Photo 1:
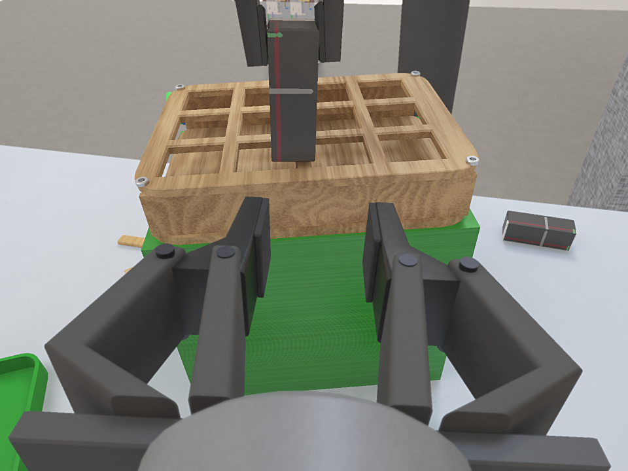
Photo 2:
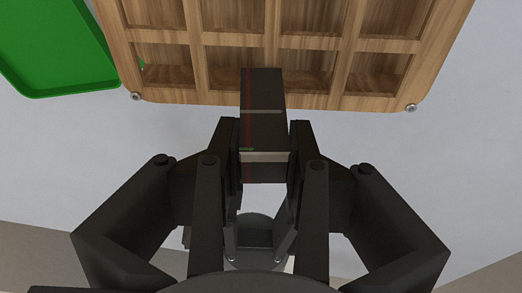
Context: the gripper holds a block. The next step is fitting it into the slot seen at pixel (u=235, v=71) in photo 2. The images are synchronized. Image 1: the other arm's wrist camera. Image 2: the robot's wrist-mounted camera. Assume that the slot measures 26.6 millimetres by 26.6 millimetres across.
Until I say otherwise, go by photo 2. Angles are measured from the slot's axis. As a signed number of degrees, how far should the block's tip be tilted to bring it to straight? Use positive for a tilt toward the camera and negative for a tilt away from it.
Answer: +4°
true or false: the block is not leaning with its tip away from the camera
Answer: false
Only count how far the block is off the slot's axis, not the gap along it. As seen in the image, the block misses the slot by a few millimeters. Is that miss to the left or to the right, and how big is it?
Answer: To the right, 12.7 mm
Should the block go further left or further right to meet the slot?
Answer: left
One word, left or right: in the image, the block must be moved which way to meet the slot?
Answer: left
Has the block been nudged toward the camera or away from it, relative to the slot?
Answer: Away from it
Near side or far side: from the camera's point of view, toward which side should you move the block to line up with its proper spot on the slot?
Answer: Near side
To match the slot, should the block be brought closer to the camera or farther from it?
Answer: Closer
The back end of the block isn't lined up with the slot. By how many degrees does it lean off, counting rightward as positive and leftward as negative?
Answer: +3°
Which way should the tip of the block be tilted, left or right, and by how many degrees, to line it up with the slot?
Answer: Right, 3 degrees
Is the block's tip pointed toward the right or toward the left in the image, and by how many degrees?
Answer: Toward the left, 3°
